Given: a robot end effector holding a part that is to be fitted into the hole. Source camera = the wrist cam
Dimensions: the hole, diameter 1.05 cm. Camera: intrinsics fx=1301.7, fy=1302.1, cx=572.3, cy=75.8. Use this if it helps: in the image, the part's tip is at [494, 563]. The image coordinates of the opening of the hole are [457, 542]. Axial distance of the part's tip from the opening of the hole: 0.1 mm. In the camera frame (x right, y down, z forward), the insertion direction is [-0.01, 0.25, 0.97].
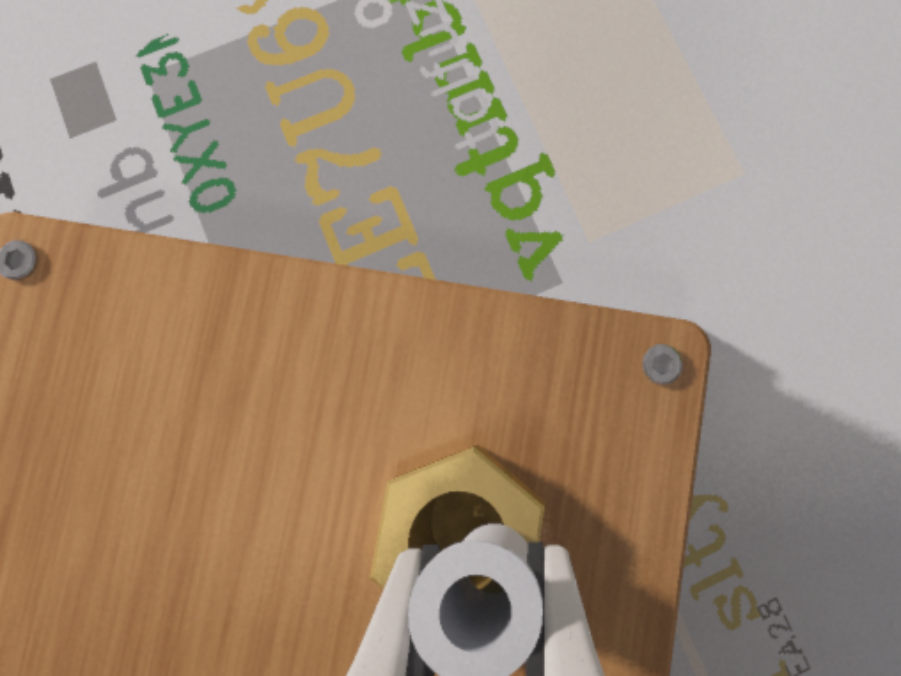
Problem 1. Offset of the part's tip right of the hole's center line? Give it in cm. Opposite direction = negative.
+0.39
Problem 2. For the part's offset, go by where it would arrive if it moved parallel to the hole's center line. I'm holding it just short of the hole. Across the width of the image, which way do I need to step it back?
To the left.
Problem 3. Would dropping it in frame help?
No
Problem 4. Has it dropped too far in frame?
Yes
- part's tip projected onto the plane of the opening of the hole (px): [494, 563]
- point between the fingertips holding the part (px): [484, 572]
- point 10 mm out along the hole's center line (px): [450, 553]
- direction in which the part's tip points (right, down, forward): [-0.01, 0.25, 0.97]
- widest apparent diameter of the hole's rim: 105 px
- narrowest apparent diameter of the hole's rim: 98 px
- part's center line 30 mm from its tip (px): [478, 606]
